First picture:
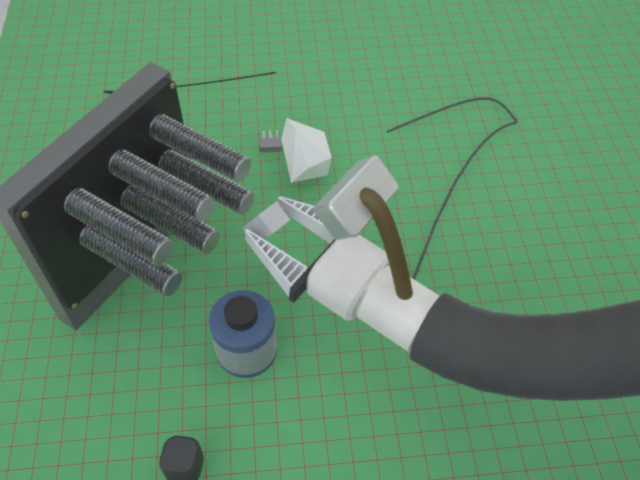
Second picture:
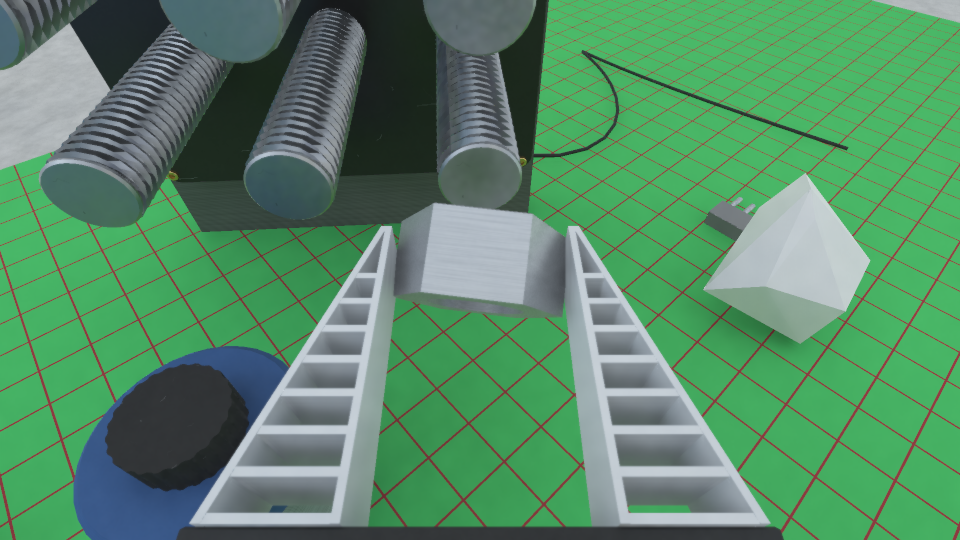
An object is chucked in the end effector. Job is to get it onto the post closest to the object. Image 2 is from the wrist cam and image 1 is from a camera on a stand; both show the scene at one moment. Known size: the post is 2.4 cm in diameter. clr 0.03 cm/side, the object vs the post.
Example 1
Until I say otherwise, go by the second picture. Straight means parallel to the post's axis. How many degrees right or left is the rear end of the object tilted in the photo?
13° left.
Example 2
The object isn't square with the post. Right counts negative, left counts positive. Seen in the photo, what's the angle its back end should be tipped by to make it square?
-13°
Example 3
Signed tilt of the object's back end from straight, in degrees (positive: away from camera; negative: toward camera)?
+31°
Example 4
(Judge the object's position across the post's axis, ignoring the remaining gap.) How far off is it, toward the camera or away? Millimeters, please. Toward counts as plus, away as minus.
-5.3 mm
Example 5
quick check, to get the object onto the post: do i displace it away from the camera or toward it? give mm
toward the camera, 5.3 mm
